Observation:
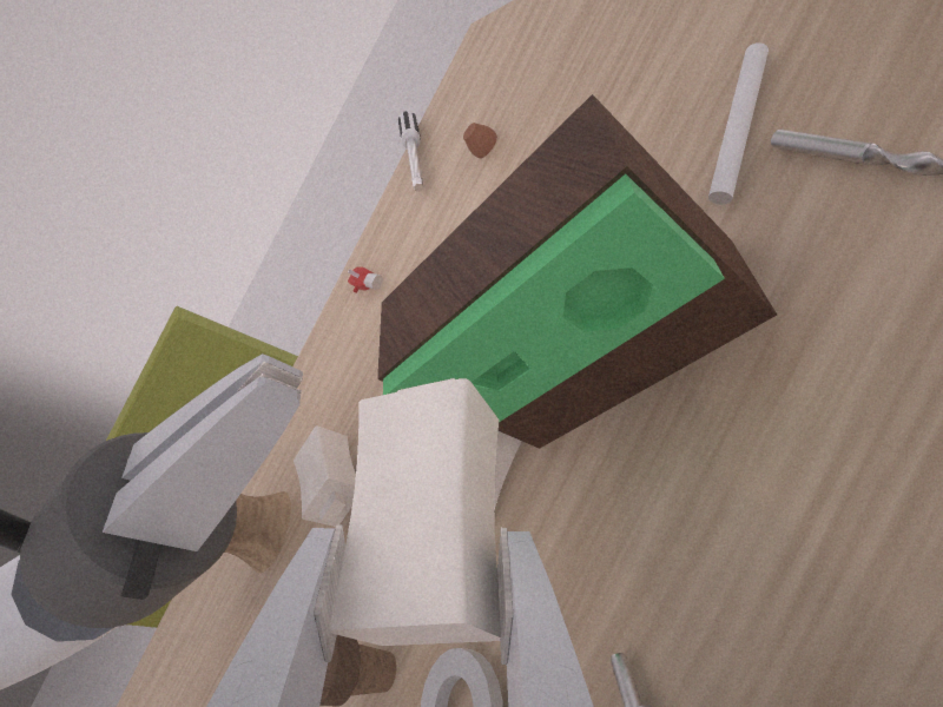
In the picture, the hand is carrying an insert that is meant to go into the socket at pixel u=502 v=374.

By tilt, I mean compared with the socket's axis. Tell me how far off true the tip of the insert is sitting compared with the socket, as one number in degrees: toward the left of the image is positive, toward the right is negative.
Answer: -4.6°

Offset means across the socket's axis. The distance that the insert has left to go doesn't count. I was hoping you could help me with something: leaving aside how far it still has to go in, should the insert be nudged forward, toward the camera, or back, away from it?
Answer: back

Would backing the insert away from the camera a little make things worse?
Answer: No

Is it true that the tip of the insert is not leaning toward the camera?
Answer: No

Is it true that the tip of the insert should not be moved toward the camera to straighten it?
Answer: Yes

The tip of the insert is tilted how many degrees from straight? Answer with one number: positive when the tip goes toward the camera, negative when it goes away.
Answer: +4.1°

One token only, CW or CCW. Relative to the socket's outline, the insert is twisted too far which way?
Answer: CW

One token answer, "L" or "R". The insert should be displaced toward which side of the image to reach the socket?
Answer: R

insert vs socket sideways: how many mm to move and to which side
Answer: 21.2 mm, right

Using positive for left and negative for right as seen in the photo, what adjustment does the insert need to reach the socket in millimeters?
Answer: -21.2 mm
